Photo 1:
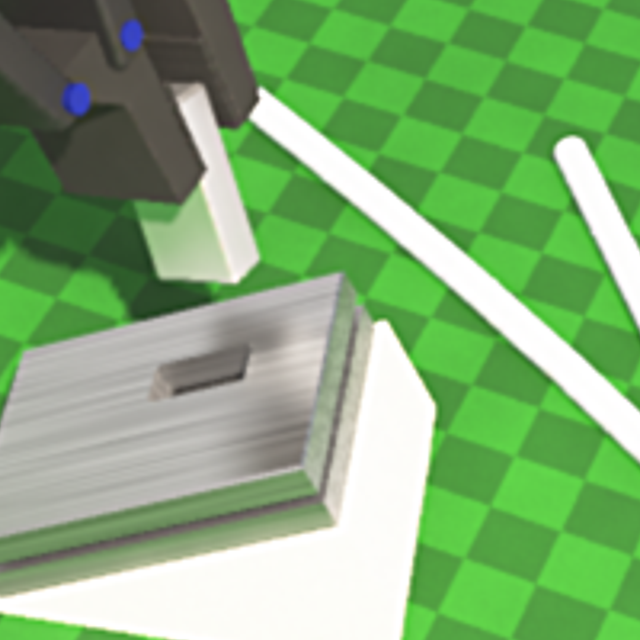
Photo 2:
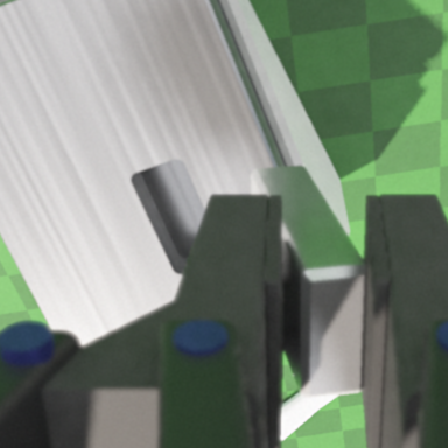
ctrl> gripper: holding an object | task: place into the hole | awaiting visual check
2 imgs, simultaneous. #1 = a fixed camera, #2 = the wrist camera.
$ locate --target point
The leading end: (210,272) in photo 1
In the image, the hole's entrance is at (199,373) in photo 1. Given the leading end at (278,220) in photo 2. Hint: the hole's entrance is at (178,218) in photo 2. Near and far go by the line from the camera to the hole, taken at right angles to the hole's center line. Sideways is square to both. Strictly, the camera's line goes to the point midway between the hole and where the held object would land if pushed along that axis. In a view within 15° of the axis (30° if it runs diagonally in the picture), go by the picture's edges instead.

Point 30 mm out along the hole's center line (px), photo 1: (115,236)
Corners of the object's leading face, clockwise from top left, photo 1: (165,279), (186,261), (256,264), (235,283)
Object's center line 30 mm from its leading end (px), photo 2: (330,325)
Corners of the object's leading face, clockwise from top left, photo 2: (256,172), (298,168), (298,266), (258,270)
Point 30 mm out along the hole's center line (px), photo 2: (140,318)
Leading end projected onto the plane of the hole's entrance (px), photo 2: (281,200)
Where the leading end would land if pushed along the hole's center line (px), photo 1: (229,303)
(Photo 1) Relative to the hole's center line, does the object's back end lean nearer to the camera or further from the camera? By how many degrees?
Further, 10°
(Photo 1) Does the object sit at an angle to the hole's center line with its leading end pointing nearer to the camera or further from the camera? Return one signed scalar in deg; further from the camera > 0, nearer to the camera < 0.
-10
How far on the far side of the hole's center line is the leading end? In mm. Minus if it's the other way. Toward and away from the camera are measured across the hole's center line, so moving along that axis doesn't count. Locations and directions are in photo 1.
12.0
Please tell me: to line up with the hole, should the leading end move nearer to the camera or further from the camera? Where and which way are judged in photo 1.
Nearer
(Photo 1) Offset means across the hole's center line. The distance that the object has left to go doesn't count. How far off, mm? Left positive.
-9.9 mm
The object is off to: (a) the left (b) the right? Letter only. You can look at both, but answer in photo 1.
b
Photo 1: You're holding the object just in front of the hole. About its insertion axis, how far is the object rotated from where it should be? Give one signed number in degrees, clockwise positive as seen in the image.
+21°
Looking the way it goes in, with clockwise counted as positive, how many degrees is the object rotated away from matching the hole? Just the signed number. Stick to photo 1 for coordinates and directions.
+21
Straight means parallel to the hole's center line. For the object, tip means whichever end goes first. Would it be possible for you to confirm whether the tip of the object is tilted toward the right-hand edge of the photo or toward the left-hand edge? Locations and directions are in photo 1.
It is tilted toward the left-hand edge.
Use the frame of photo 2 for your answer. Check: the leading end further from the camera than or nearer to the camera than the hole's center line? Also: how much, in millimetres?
Nearer, 7.2 mm
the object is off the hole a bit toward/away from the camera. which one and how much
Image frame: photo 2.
toward, 7.2 mm
